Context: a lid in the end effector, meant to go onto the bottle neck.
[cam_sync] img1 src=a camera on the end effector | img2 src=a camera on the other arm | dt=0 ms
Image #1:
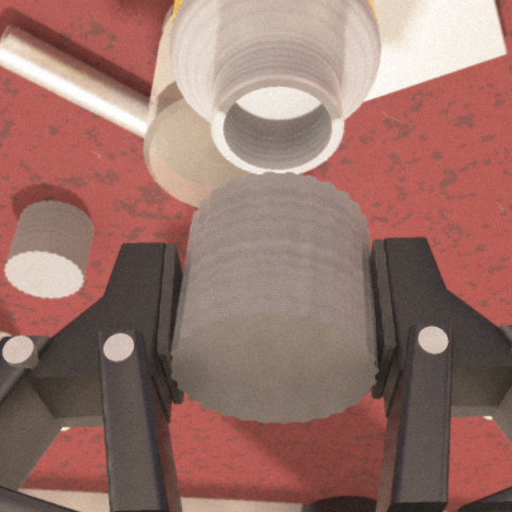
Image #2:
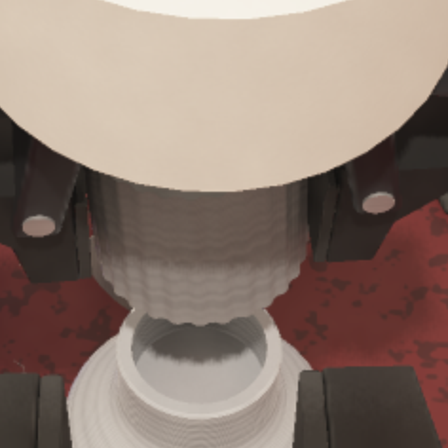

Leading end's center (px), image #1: (280, 235)
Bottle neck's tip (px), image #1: (277, 130)
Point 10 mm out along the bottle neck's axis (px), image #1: (278, 162)
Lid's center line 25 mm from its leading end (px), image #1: (274, 348)
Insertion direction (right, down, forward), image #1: [-0.03, -0.73, 0.68]
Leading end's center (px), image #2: (201, 239)
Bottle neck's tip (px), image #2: (199, 346)
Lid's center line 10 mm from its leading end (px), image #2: (199, 198)
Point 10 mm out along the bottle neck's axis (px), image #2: (200, 313)
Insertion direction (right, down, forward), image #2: [-0.03, 0.59, 0.81]
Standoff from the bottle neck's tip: 3.03 cm
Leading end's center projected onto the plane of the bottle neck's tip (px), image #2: (199, 347)
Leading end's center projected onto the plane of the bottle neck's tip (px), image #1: (277, 131)
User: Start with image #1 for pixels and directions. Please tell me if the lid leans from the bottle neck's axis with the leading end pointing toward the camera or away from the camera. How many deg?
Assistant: Away, 0.6°
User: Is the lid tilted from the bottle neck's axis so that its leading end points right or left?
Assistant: Right
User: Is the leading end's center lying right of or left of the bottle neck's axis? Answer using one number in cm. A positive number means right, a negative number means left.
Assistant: 0.00
